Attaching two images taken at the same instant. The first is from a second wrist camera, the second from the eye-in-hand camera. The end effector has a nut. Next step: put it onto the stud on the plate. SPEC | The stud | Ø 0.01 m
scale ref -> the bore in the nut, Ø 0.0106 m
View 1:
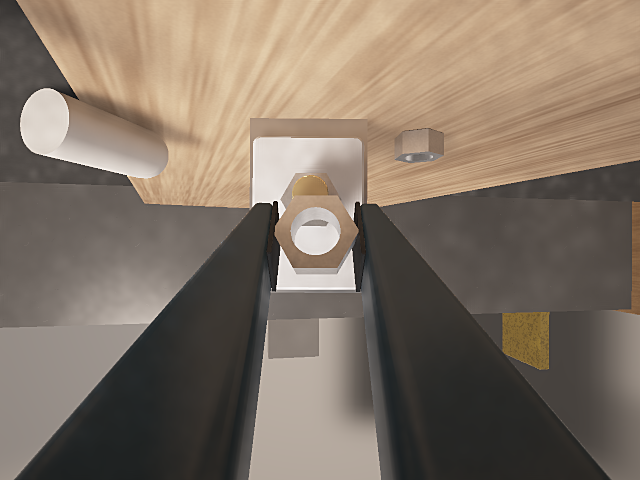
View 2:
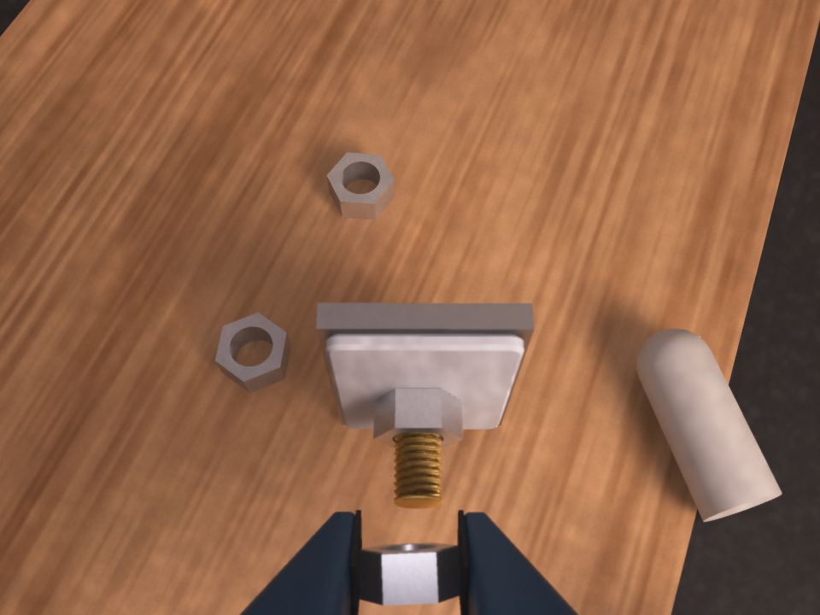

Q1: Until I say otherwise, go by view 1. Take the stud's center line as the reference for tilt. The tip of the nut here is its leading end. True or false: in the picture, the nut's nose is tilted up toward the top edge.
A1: False

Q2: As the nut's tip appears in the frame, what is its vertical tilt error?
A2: Tip tilted down

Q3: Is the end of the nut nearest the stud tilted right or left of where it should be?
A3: right

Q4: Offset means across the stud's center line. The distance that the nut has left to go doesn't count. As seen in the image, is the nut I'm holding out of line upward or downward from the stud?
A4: downward

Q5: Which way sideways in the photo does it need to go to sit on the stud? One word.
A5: left

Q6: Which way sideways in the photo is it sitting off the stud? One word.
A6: right

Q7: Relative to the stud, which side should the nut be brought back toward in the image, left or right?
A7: Left
